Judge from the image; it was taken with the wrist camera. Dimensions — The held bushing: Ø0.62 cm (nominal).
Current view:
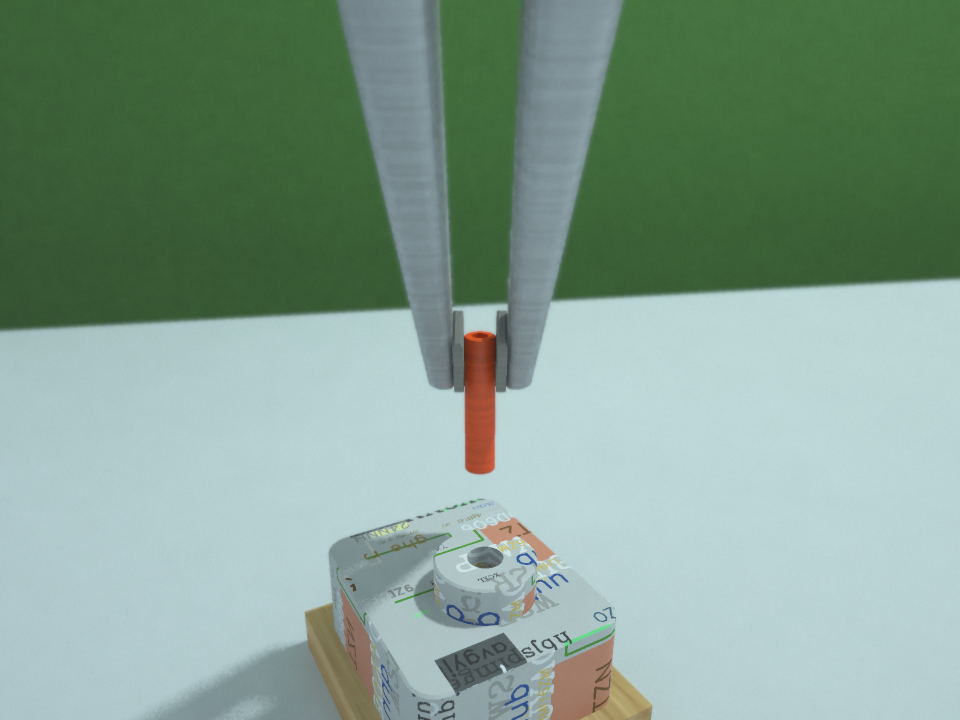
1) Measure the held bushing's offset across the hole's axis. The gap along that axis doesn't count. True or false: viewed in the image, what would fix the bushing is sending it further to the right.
True
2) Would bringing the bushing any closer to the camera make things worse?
No
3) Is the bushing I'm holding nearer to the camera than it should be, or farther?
It's farther than it should be.
